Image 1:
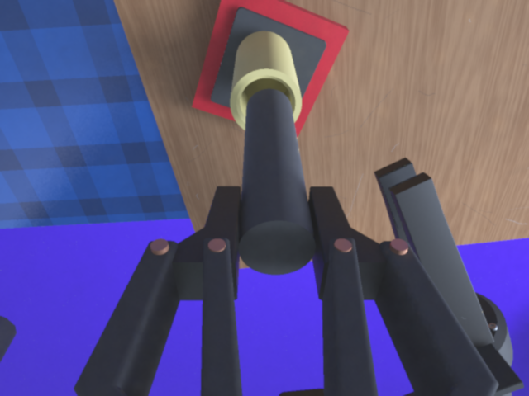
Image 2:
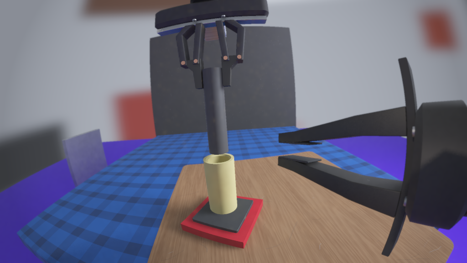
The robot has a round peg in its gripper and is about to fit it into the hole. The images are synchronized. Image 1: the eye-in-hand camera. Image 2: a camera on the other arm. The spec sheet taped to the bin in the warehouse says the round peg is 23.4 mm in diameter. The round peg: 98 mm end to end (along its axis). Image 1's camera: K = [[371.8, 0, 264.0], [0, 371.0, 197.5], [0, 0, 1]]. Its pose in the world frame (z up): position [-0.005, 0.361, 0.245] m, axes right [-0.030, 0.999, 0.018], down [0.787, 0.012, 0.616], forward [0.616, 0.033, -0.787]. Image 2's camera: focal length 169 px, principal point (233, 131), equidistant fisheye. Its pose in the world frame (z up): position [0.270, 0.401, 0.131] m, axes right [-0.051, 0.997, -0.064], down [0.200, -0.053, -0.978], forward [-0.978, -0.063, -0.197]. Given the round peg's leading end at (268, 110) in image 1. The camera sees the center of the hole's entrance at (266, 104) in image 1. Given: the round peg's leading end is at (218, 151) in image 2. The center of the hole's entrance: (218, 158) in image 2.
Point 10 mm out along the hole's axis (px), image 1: (266, 112)
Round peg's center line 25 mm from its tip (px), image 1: (270, 134)
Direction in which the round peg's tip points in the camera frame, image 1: [-0.02, -0.61, 0.79]
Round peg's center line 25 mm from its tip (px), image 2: (217, 131)
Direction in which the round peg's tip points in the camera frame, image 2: [0.07, 0.98, 0.19]
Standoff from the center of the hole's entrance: 8 mm
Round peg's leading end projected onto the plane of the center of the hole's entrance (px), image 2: (219, 158)
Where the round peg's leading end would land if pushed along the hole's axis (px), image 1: (268, 104)

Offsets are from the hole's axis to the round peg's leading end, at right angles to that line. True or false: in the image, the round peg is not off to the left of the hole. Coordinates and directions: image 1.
True
